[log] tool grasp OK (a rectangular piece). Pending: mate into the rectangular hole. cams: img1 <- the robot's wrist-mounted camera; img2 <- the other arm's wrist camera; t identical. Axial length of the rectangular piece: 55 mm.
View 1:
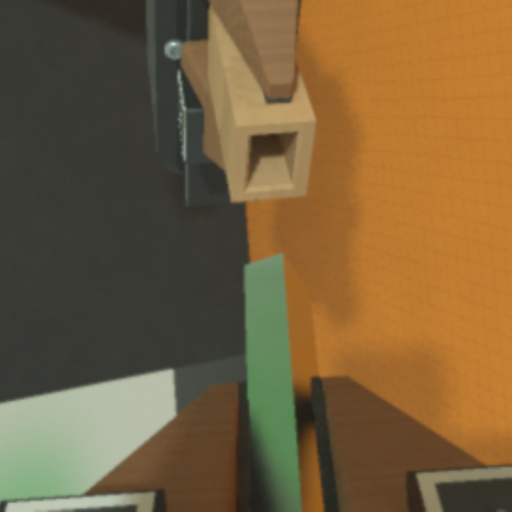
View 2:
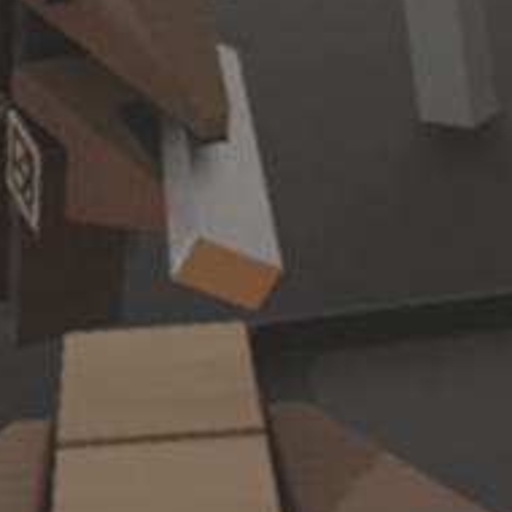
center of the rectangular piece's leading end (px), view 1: (277, 278)
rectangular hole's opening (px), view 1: (272, 162)
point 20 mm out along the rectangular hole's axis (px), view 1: (295, 251)
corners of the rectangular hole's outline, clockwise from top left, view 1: (251, 137), (298, 134), (292, 186), (247, 190)
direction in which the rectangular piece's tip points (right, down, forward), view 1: [-0.05, -0.60, 0.80]
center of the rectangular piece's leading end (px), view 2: (226, 273)
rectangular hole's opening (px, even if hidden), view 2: (157, 386)
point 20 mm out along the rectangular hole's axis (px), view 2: (151, 282)
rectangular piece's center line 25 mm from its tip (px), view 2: (210, 157)
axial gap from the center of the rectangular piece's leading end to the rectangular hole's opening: 18.0 mm
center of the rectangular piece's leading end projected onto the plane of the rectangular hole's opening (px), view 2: (243, 365)
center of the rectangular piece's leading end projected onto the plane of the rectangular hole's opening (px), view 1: (259, 199)

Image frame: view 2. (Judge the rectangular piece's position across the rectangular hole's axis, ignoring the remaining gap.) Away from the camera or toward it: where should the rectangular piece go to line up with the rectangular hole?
Away from it

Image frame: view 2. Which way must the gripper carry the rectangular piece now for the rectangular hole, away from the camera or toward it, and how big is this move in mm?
Away from the camera, 1.2 mm.

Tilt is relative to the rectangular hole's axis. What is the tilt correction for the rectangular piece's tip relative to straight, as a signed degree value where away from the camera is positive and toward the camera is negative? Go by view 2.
-8°

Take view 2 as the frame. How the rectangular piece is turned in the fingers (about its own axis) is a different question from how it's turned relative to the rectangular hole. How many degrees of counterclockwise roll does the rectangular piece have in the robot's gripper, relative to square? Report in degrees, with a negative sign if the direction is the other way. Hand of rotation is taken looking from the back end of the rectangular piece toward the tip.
+22

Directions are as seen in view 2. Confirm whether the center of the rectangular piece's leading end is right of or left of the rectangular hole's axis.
right

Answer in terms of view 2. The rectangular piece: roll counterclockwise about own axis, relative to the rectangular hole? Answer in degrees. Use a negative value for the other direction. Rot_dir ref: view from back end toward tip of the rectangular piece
+28
